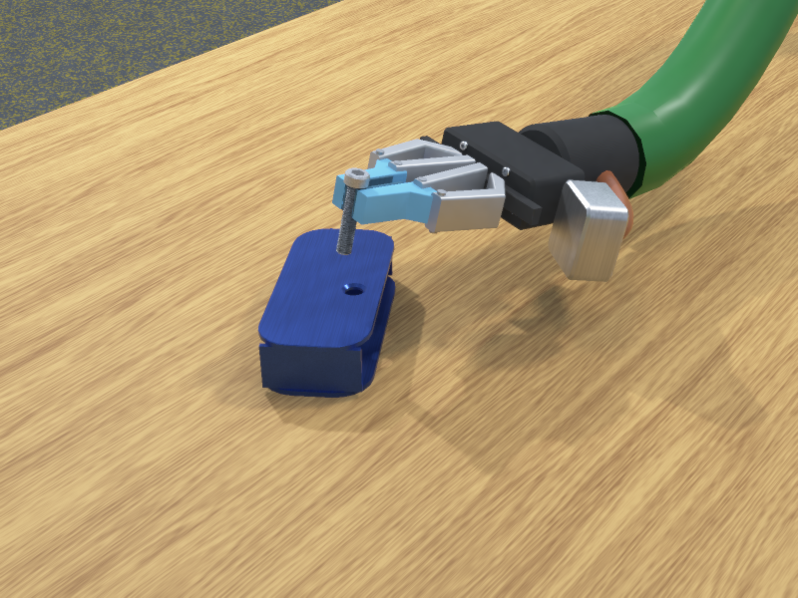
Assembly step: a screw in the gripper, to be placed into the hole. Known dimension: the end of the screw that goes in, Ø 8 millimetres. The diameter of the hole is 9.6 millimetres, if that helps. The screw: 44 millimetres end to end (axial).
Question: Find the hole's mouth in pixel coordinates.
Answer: (353, 289)

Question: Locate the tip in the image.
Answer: (343, 251)

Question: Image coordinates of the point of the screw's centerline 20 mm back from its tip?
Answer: (350, 216)

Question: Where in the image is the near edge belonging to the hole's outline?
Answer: (354, 293)

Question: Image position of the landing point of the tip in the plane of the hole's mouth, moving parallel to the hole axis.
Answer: (346, 297)

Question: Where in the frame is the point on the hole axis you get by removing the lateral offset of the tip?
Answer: (351, 243)

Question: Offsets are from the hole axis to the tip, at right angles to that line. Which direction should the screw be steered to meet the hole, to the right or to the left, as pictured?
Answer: It should be steered to the right.

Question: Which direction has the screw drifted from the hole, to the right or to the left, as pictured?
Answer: It has drifted to the left.

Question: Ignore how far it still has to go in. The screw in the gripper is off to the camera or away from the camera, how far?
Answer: To the camera, 9 mm.

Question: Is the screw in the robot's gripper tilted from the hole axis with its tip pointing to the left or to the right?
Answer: left

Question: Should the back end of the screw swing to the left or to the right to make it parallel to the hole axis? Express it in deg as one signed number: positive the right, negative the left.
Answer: -12
